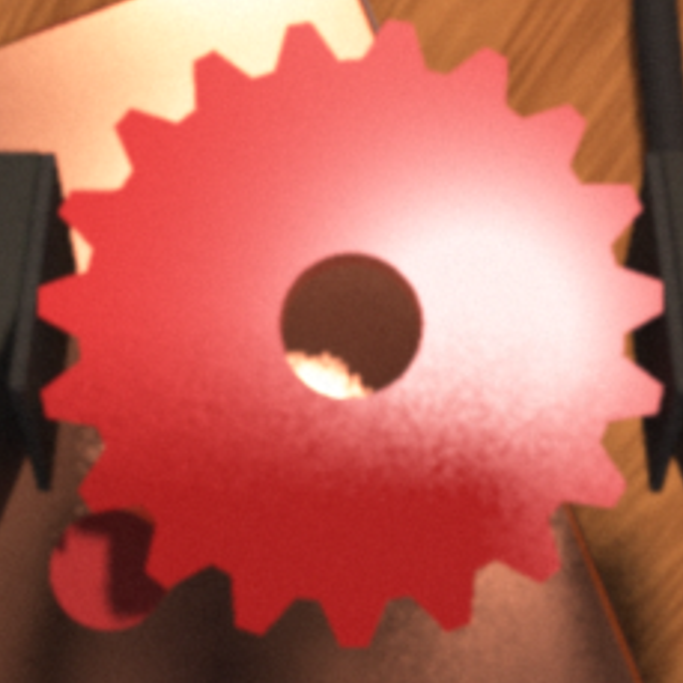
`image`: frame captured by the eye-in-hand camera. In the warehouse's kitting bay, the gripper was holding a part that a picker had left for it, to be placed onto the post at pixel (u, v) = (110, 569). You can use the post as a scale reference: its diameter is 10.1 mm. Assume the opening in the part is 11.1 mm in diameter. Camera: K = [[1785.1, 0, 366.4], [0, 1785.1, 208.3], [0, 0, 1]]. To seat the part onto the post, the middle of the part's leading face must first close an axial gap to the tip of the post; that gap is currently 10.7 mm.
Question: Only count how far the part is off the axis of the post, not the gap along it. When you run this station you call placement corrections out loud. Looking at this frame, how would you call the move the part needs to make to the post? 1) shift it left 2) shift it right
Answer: 1

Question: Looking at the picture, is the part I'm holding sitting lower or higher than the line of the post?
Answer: higher

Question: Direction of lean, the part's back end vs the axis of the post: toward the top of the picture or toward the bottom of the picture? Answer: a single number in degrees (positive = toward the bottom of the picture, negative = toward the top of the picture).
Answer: 0

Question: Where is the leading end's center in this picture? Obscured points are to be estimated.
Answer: [351, 333]

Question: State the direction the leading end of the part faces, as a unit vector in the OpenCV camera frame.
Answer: [-0.01, 0.15, 0.99]

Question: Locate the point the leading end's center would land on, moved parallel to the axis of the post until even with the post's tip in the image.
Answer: [345, 342]

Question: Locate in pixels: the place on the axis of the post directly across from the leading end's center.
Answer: [99, 577]
